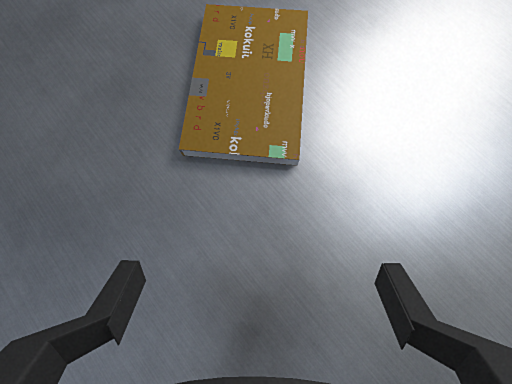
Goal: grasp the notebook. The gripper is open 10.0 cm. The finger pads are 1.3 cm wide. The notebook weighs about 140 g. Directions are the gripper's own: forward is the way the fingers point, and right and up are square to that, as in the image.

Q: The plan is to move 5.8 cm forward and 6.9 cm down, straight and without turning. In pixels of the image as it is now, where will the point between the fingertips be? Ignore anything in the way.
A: (259, 271)

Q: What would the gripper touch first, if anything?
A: The table

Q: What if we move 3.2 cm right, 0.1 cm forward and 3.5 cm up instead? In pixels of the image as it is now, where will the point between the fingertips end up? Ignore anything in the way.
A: (350, 205)

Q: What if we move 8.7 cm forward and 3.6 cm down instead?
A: (260, 211)

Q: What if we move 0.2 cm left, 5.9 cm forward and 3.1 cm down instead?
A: (256, 231)

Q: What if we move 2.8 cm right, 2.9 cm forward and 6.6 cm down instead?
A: (302, 304)
